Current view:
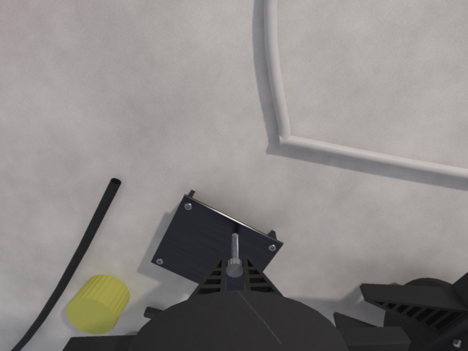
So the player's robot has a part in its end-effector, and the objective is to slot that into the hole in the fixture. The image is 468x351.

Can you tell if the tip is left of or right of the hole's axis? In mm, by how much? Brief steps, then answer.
Tip at (235, 237), hole at (235, 236)
Gap along the axis ≈ 1.5 mm
Pushed straight in, it lands at (235, 236)
Its miss has a component of 0.0 px right
Scale that way ≈ 1.53 px/mm
Offset = 0.0 / 1.53 = 0.0 mm
So: 0.0 mm

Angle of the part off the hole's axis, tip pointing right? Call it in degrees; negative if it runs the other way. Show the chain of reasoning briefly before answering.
Tip at (235, 237)
20 mm back along its center line: (234, 258)
If it were straight, that would be at (233, 258)
The difference has a component of 1.7 px right
At about 1.77 px/mm, that's 1.7 / 1.77 = 1.0 mm
Its rear end leans asin(1.0 / 20) = 3° that way, so its tip points left
So: -3
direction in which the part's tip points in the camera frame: [0.01, -0.34, 0.94]
